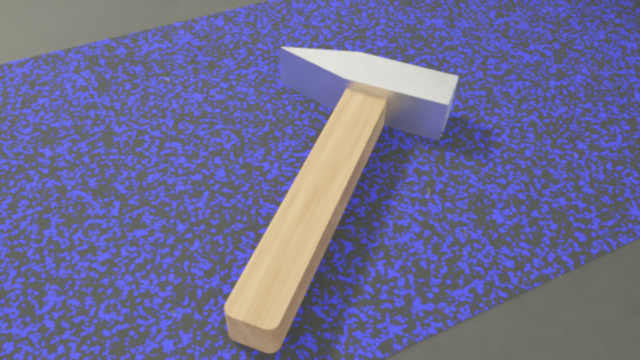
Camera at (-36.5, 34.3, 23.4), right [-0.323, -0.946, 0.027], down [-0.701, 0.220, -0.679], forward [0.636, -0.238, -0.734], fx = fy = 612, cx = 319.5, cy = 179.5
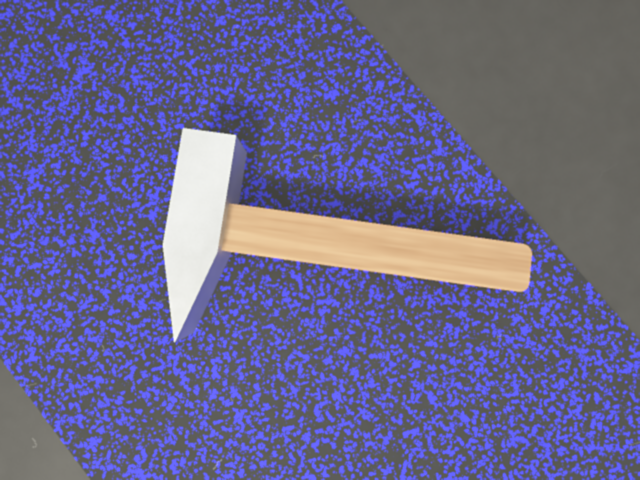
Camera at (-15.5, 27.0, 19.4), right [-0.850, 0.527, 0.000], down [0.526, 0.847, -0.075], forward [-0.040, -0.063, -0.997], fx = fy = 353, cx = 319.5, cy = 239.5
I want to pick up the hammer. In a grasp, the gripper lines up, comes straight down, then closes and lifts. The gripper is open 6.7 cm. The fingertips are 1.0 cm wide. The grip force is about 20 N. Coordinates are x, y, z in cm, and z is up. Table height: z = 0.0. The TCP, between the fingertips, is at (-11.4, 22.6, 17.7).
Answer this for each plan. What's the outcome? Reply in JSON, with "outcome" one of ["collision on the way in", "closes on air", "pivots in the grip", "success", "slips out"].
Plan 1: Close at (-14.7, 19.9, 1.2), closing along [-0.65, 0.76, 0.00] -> {"outcome": "success"}
